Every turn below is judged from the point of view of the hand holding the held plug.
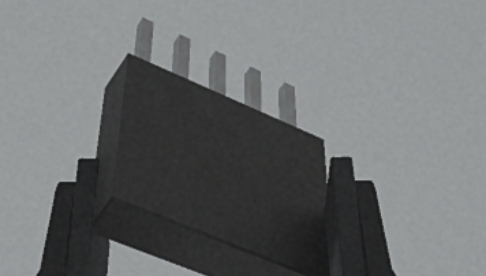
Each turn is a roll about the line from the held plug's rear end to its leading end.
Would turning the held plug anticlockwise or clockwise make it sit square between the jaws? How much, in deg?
30° anticlockwise
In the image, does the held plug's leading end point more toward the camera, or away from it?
Away
